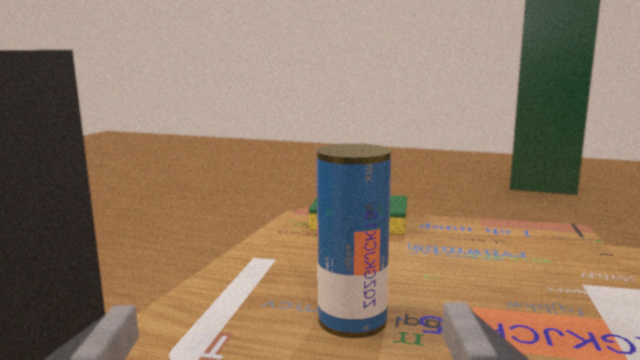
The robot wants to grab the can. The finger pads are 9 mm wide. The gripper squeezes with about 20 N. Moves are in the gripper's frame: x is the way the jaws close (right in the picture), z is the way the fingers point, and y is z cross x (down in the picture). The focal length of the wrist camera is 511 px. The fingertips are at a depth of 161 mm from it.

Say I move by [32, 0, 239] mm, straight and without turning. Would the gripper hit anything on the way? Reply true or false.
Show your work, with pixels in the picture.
Path of the gripper's tip: [290, 320] to [348, 161]
Height above the table: 120 mm to 120 mm
Nothing is in the way.
Answer: false

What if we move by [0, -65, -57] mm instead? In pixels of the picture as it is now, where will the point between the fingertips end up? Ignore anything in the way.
[263, 151]

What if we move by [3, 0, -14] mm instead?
[298, 344]

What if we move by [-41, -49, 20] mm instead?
[165, 158]
